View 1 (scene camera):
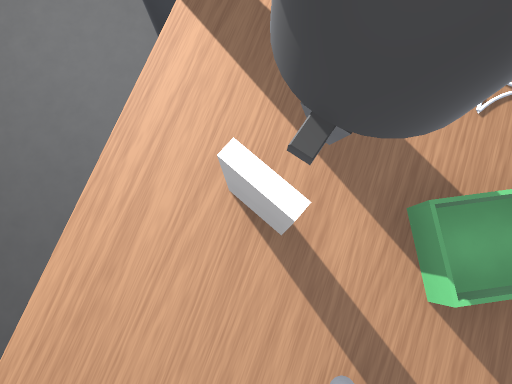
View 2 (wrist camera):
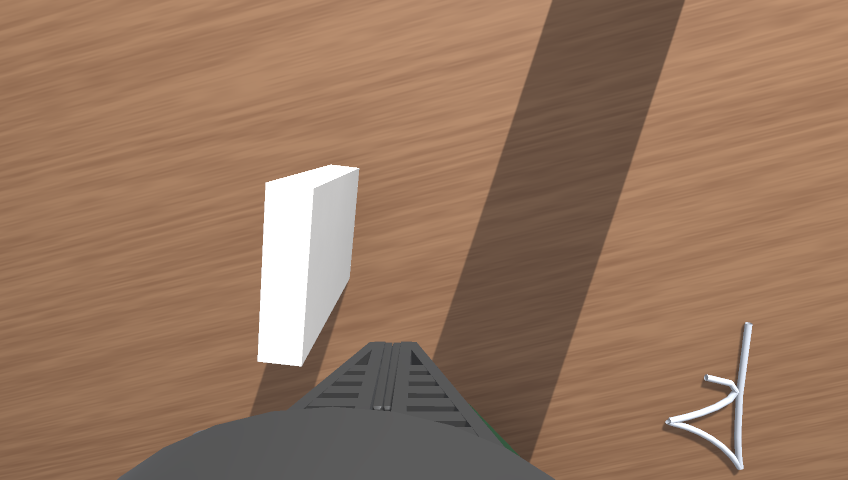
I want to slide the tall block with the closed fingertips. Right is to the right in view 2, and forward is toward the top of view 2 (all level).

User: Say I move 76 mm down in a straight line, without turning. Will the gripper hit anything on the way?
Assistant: No
